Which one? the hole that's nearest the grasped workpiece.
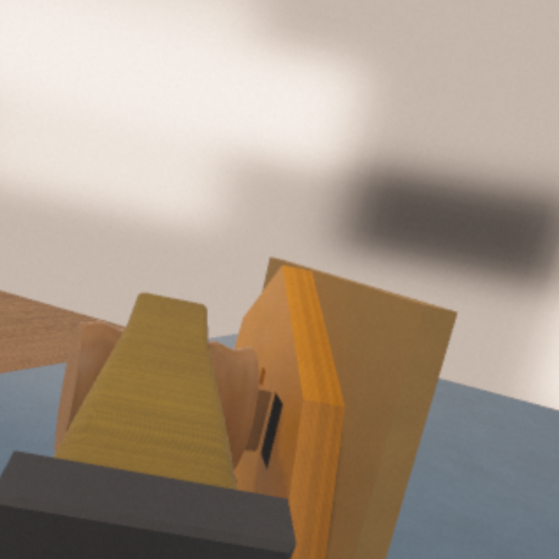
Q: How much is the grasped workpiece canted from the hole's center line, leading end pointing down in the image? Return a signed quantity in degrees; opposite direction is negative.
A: -3

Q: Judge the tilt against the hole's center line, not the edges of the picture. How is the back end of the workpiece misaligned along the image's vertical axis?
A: Tilted down

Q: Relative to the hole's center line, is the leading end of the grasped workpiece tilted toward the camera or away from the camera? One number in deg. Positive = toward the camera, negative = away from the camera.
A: -15

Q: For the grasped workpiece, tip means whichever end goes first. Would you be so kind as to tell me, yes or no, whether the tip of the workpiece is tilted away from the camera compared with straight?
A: Yes

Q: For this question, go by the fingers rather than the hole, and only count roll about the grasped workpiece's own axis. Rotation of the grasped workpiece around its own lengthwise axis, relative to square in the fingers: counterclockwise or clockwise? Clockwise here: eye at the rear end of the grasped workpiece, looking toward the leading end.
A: Counterclockwise

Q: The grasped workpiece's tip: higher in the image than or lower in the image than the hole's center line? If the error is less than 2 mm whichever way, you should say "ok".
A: Higher

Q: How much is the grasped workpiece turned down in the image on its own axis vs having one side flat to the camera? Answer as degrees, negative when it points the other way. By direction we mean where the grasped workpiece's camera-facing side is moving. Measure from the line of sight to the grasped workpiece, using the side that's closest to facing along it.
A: 16

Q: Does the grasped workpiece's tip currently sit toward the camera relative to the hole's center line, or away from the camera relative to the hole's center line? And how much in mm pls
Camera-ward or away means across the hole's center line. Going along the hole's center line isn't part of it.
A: Can't tell exactly from this view: somewhere between 0 mm and 10 mm away. I'd look again from closer, or from another side.
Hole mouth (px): [271, 429]
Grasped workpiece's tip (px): [256, 415]
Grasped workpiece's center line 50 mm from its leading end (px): [81, 391]
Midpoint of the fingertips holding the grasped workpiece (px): [156, 386]
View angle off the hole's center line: 78 degrees
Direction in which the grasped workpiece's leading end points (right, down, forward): [0.92, 0.15, 0.36]
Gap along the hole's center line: 4 mm
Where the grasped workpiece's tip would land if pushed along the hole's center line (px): [269, 417]
